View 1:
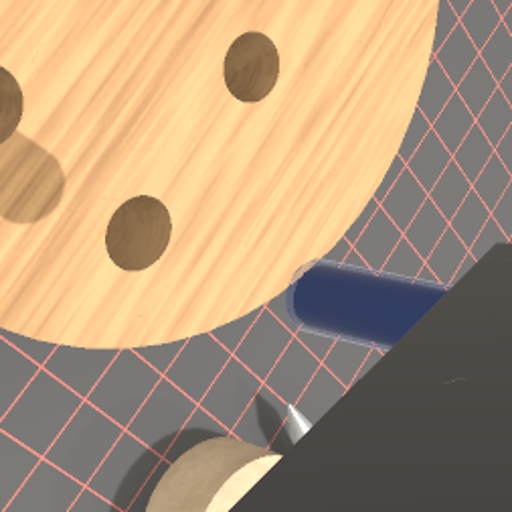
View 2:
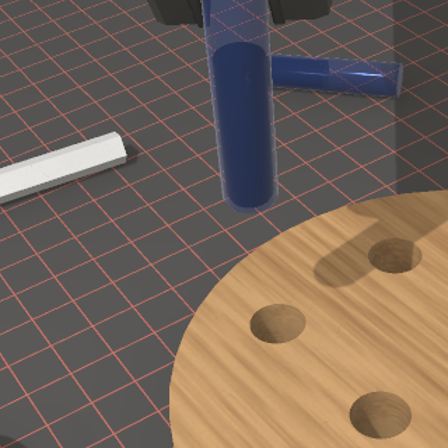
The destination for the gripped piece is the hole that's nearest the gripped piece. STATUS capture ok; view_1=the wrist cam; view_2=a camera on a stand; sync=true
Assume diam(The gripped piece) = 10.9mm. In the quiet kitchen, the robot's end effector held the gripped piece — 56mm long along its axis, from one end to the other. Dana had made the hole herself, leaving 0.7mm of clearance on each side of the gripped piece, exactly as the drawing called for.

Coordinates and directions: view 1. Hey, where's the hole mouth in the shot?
(139, 233)
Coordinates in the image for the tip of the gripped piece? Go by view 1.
(309, 294)
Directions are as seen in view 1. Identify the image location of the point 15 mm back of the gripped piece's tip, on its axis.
(389, 311)
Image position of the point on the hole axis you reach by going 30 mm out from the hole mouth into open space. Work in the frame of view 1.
(274, 270)
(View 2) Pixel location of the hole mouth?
(277, 323)
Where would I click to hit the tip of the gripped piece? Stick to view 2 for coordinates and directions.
(250, 196)
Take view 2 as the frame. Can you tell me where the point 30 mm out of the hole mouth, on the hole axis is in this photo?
(268, 216)
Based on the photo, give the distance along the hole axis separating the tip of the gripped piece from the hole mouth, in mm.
36 mm
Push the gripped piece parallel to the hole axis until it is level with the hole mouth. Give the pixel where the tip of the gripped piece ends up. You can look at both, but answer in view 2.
(263, 326)
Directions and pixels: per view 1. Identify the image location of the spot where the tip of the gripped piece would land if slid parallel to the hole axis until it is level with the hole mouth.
(146, 248)
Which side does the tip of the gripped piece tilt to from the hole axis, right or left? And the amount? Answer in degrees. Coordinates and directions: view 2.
Left, 1°
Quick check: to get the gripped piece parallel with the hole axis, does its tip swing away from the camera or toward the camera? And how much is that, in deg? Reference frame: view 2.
Toward, 3°
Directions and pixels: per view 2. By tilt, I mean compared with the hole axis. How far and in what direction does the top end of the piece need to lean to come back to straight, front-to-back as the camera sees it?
3° away from the camera
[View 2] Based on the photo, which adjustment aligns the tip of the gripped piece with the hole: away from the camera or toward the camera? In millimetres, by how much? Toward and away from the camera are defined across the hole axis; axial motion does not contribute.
Away, 1 mm
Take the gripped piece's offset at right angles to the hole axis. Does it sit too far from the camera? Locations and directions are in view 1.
Yes.
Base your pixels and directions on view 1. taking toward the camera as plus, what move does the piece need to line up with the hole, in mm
+2 mm
